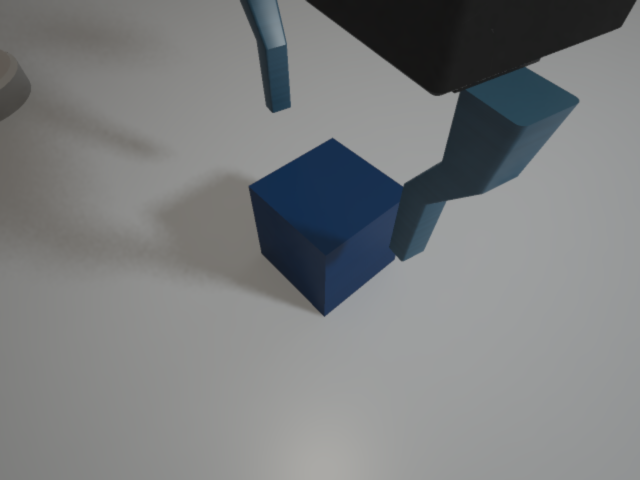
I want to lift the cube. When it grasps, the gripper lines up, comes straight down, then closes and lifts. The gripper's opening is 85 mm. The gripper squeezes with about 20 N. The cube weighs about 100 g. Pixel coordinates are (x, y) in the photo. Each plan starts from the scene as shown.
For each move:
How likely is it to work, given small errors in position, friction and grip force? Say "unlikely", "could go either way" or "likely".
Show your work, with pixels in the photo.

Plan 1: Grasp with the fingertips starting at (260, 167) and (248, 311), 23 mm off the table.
Way in: clear.
The fingers overlap it by 25 mm from their tips.
They meet a corner or a slope.
That's too steep for friction to hold.
Answer: unlikely

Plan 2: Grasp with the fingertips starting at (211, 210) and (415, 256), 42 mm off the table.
Way in: clear.
The fingers overlap it by 6 mm from their tips.
They meet a corner or a slope.
That's too steep for friction to hold.
Answer: unlikely

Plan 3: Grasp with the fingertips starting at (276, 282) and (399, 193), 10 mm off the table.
Way in: clear.
The fingers overlap it by 38 mm from their tips.
Width at the pads: 47 mm
Once gripped, the pads press on it head-on.
Weight: about 100 g
Center of mass: (328, 226), 0 mm horizontally from the middle of where it's gripped
The pads can hold that.
Answer: likely

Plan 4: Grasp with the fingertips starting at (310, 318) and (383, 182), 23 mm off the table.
Way in: clear.
The fingers overlap it by 26 mm from their tips.
Width at the pads: 53 mm
Once gripped, the pads press on it about 10° from head-on.
Weight: about 100 g
Center of mass: (328, 226), 15 mm horizontally from the middle of where it's gripped
The pads can hold that.
Answer: likely

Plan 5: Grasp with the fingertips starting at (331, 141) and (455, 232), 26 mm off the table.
Way in: clear.
Between the pads: nothing. They close 11 mm to the side of it.
Answer: unlikely

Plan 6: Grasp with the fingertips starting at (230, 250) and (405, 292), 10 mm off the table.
Way in: clear.
The fingers overlap it by 38 mm from their tips.
They meet a corner or a slope.
That's too steep for friction to hold.
Answer: unlikely
